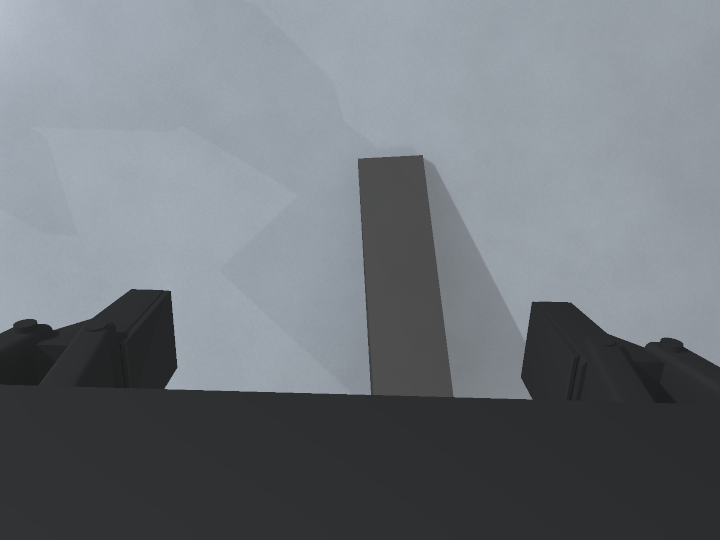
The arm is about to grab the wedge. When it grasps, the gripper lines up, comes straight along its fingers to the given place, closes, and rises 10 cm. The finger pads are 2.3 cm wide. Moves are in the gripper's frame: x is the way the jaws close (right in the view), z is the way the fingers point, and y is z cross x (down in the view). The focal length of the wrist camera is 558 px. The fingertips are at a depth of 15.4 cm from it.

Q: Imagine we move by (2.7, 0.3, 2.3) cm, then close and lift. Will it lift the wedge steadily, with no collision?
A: Yes

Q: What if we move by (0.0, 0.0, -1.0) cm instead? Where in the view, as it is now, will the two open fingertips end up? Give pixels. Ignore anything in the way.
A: (162, 347) and (537, 358)

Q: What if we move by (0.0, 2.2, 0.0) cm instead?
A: (180, 397) and (515, 407)
